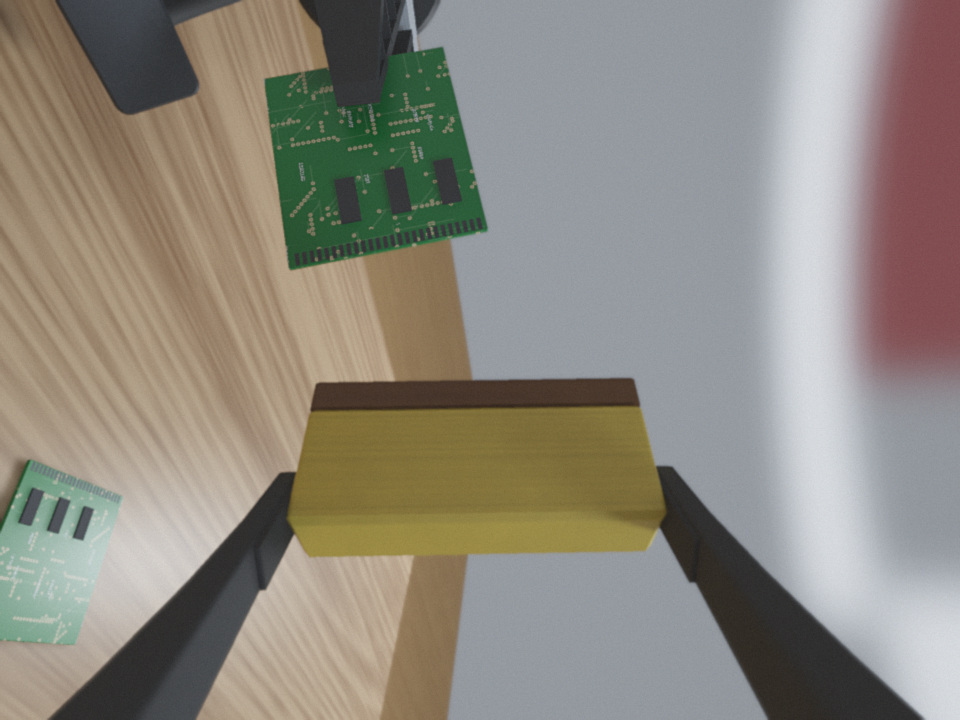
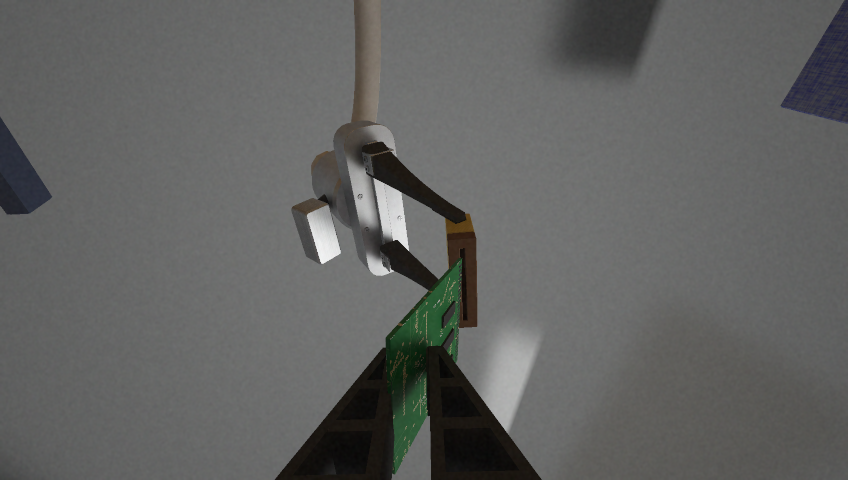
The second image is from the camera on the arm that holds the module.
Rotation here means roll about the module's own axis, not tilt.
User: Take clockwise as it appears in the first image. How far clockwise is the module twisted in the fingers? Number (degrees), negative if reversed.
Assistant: -2

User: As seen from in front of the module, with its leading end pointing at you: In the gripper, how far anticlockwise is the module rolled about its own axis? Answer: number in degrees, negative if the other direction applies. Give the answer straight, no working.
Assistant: 2

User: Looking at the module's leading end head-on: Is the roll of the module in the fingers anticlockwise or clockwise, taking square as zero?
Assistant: Anticlockwise

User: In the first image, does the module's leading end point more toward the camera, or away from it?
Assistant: Toward
